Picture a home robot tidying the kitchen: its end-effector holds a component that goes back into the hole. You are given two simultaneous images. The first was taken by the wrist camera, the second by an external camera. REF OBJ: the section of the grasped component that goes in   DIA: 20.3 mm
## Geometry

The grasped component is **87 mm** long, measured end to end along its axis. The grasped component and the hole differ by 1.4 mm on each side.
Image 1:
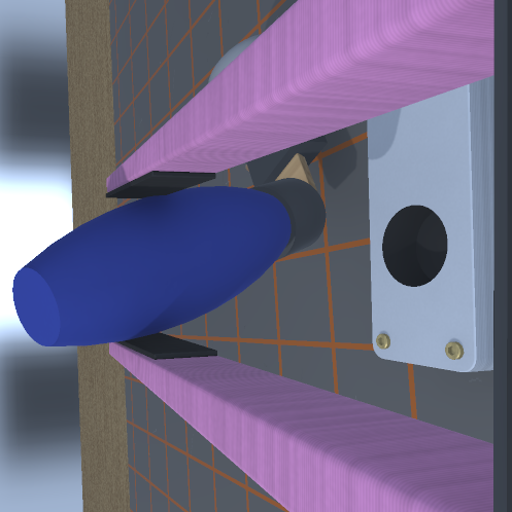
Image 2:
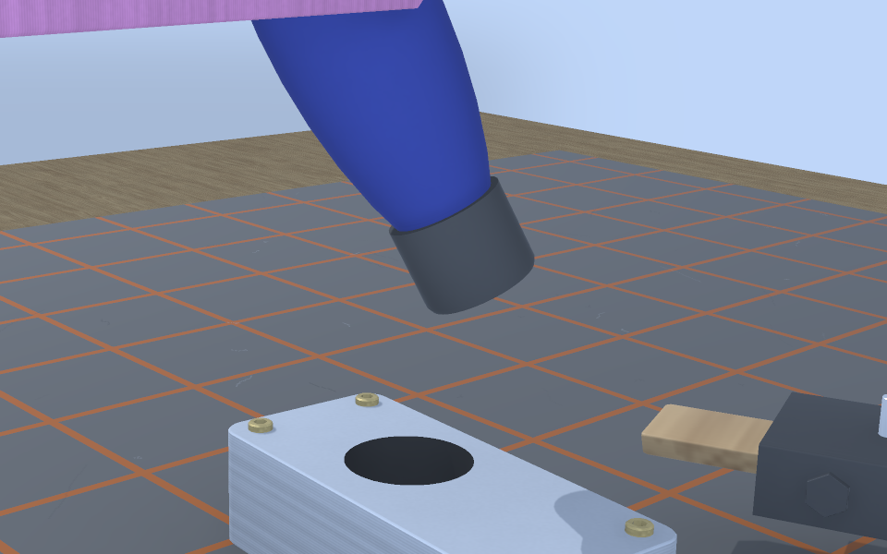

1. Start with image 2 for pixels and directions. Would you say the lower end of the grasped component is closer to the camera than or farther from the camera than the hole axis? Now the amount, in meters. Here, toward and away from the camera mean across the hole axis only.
Closer, 0.0028 m
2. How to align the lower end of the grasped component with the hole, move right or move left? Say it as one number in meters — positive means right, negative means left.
-0.0119
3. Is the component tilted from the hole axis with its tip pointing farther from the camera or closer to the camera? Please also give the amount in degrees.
Farther, 3°
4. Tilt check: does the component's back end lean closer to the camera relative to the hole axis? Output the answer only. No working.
Yes
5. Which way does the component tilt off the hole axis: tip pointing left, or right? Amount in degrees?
Right, 27°
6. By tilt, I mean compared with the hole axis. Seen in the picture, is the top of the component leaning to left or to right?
left
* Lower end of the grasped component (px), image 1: x=293, y=213
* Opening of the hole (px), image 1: x=412, y=246
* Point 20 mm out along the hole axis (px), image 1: x=352, y=246
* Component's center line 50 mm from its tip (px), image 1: x=172, y=257
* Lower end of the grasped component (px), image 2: x=482, y=284
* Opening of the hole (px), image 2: x=409, y=459
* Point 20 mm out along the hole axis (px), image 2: x=411, y=352
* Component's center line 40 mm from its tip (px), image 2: x=378, y=74
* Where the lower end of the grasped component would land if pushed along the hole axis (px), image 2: x=475, y=467
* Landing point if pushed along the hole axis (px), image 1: x=392, y=214
